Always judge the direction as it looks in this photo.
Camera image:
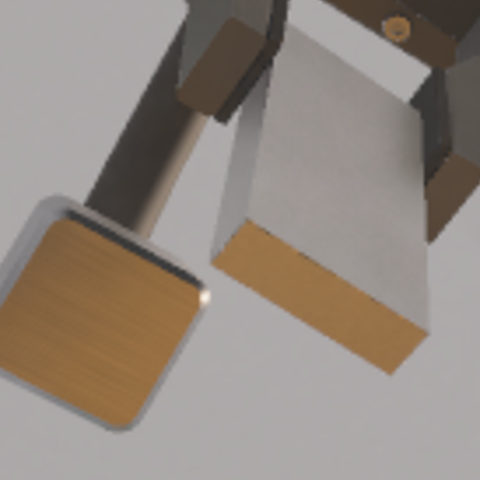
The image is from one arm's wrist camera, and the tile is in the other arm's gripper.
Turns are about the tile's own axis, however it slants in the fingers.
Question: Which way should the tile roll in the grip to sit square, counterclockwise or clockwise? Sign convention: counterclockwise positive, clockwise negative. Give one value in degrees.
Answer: 3
